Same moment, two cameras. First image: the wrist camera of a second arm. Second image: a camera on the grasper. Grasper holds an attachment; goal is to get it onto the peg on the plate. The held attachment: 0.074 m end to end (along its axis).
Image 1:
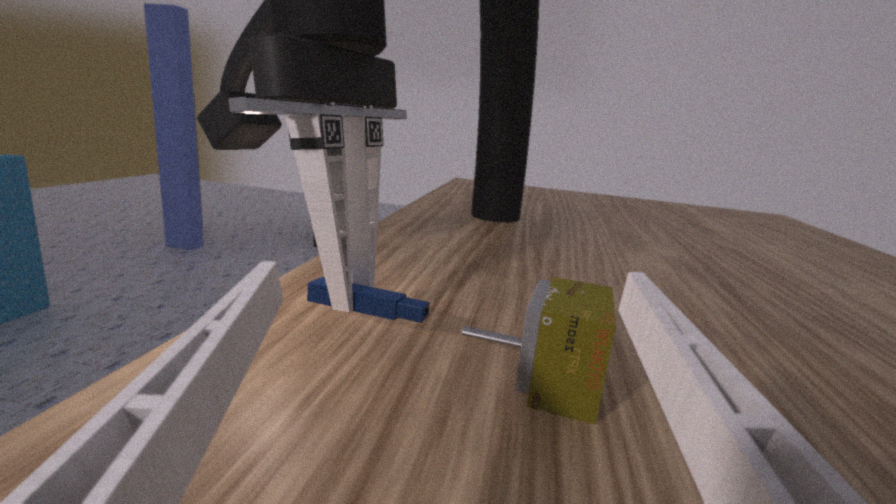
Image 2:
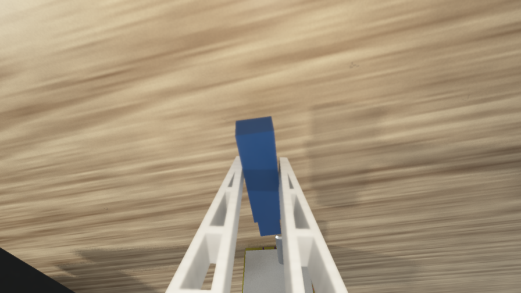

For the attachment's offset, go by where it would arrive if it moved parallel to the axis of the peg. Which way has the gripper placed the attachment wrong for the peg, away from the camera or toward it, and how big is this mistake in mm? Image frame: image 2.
Toward the camera, 8.3 mm.

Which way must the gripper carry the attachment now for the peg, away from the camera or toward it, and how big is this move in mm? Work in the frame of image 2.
Away from the camera, 8.3 mm.

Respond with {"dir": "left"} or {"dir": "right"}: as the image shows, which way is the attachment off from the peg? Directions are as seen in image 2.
{"dir": "left"}

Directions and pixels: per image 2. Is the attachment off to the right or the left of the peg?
It's off to the left.

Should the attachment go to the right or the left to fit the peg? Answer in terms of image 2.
It should go to the right.
